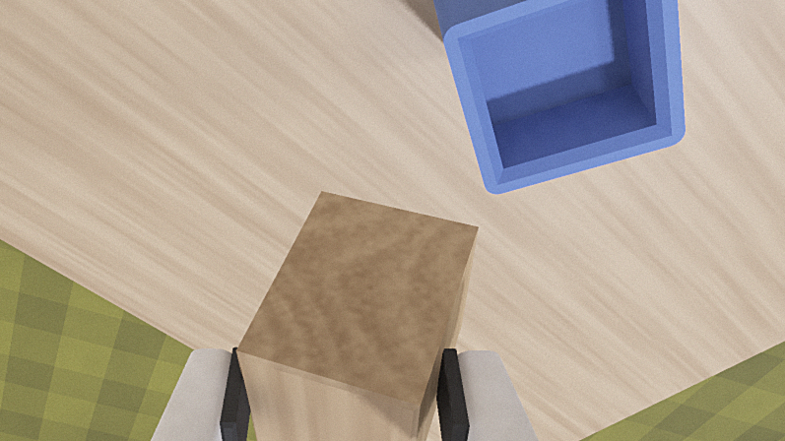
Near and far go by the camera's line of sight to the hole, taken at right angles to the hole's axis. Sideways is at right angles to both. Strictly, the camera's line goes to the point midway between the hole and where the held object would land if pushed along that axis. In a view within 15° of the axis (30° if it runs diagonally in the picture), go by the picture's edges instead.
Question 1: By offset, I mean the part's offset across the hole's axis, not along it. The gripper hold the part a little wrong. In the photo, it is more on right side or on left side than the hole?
Left side
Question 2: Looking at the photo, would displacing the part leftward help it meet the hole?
No
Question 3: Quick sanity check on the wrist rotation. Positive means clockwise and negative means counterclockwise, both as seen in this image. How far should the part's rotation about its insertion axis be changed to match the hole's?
-20°
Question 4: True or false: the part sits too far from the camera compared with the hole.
True
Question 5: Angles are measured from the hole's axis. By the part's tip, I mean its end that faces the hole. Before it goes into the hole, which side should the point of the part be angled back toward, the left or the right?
It should be angled back toward the left.
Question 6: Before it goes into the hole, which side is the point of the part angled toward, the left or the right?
It's angled toward the right.
